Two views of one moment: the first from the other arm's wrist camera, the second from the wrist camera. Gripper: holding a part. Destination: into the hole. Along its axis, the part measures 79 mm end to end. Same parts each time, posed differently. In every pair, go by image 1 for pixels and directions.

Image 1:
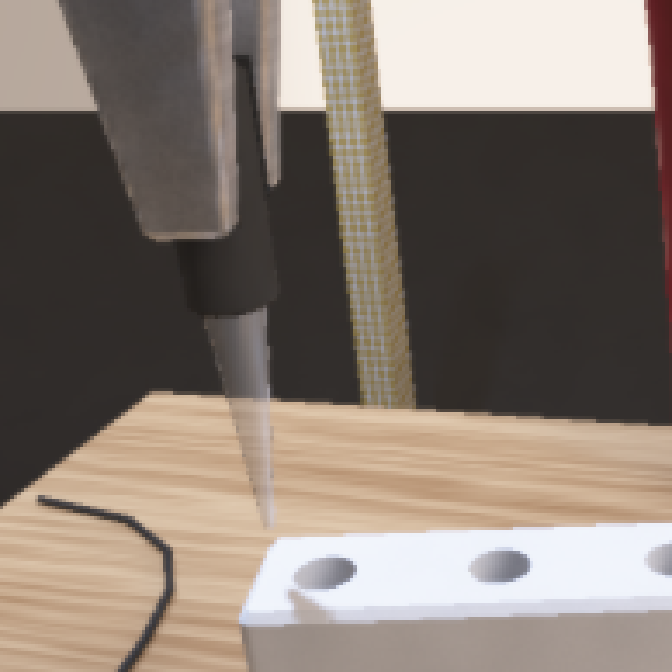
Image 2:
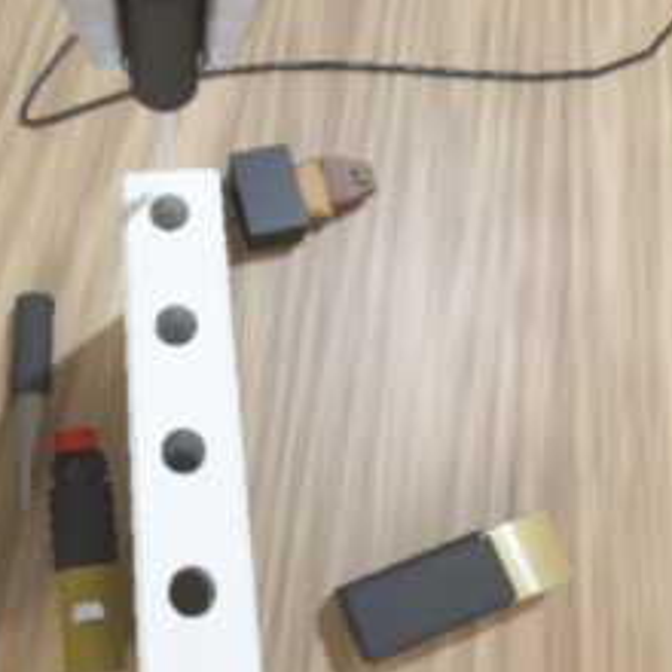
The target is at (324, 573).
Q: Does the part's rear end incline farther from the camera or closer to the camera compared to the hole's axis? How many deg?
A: 0°

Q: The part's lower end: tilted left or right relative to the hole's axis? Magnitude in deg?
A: 0°
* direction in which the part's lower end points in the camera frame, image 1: [0.07, 0.94, 0.33]

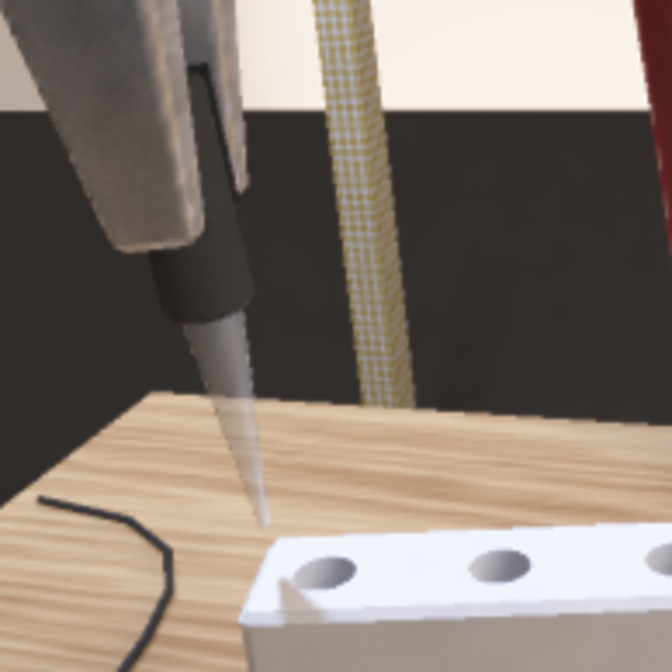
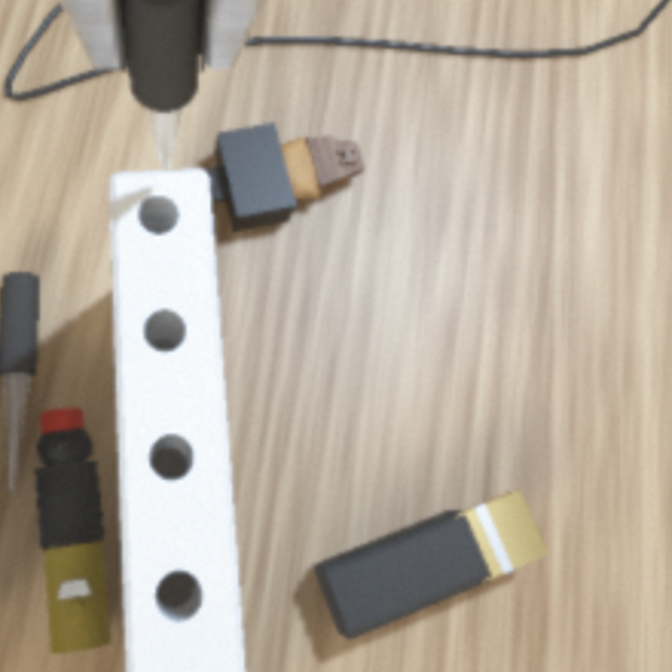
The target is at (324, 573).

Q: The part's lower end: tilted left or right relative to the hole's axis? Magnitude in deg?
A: 4° right

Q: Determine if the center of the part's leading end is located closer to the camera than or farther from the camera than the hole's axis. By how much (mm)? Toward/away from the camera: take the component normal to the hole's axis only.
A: 4.9 mm farther
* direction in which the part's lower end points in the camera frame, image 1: [0.14, 0.93, 0.35]

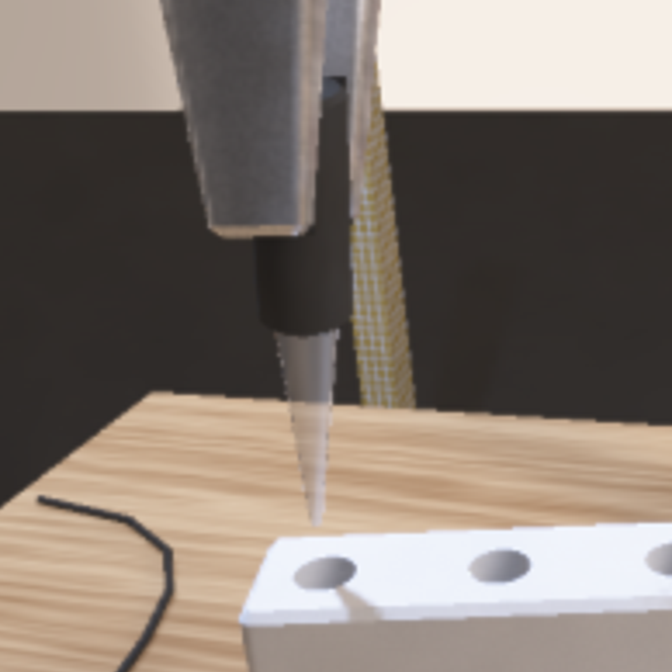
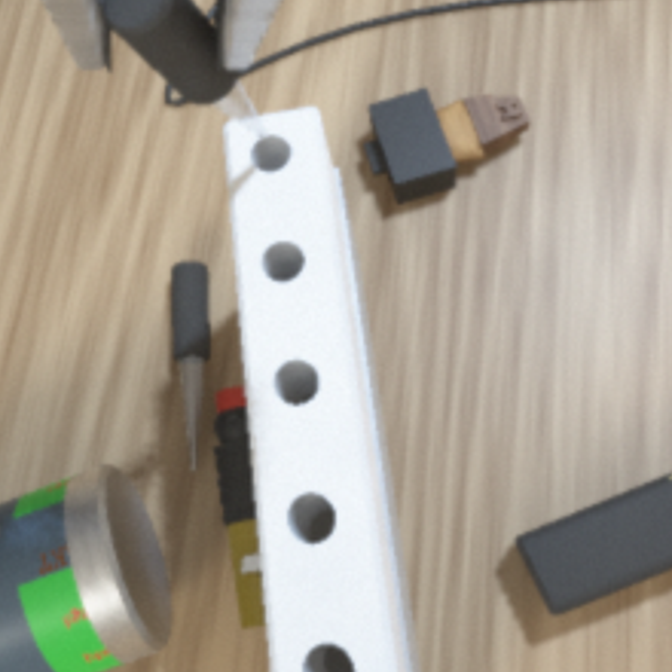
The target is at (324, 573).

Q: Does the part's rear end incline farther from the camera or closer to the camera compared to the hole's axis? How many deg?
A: 10° closer

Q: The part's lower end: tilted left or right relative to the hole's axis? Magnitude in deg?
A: 4° left

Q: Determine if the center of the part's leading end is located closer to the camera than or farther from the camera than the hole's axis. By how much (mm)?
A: 0.1 mm farther
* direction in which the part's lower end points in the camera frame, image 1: [-0.04, 0.88, 0.47]

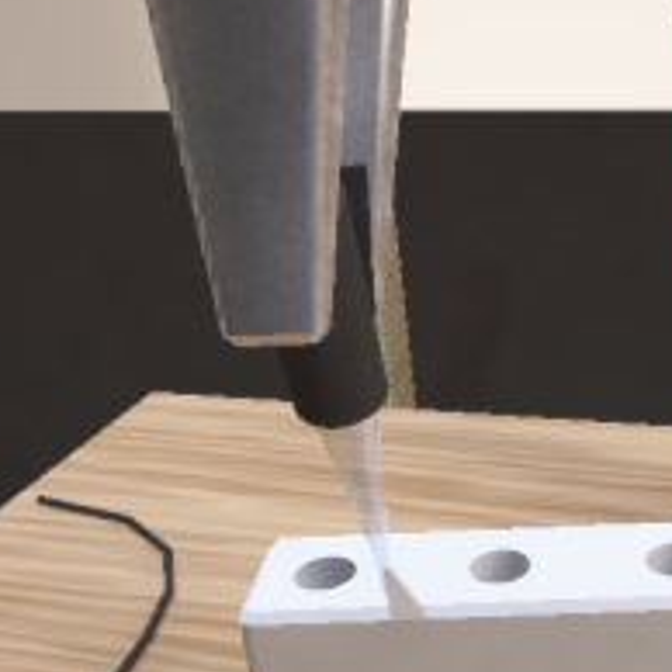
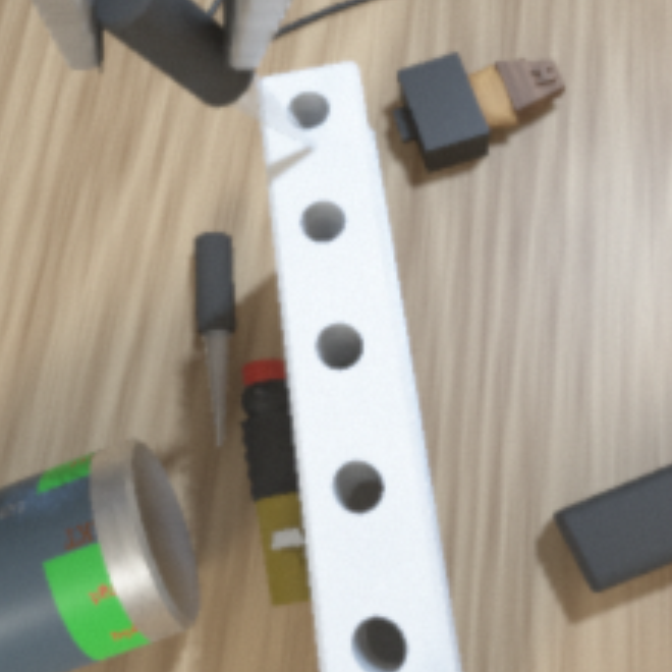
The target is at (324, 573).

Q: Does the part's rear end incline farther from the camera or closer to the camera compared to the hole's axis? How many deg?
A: 19° closer

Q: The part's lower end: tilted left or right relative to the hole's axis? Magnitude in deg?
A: 5° right

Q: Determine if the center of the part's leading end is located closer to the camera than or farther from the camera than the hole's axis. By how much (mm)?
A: 2.4 mm closer
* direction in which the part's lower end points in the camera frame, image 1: [0.08, 0.78, 0.62]

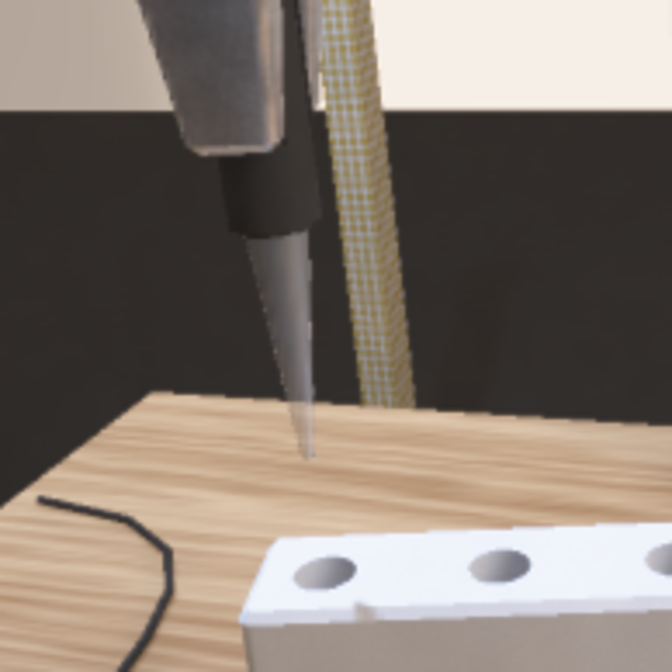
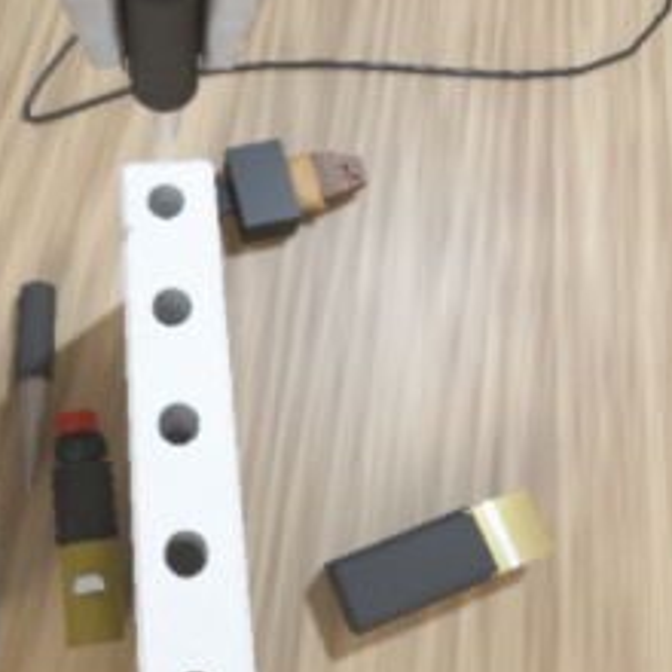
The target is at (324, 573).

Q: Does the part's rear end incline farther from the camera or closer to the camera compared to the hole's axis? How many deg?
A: 0°

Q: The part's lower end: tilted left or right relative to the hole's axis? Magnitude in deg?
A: 0°

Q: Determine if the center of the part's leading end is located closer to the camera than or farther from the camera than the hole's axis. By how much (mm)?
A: 0.0 mm
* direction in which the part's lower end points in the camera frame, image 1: [0.07, 0.94, 0.33]

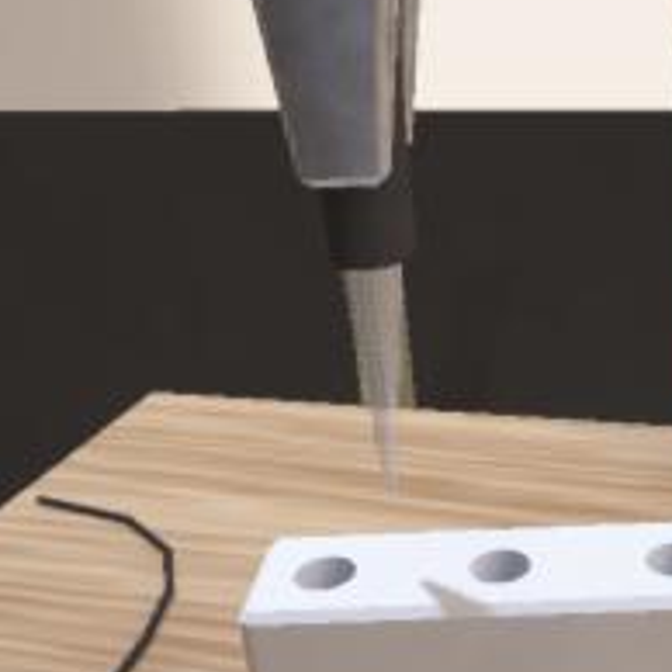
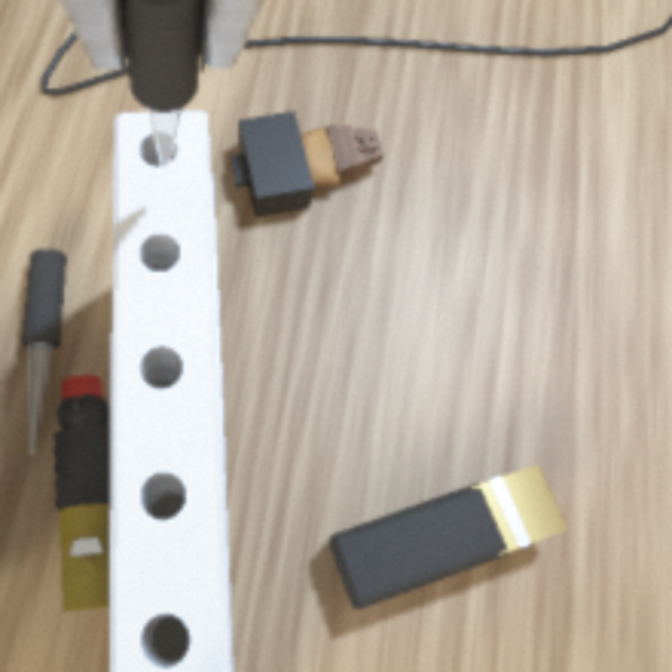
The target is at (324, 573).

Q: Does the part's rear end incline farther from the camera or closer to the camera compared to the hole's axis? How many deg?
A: 2° farther

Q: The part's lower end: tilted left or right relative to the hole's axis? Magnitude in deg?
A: 2° left
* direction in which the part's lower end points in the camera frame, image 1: [0.04, 0.96, 0.29]
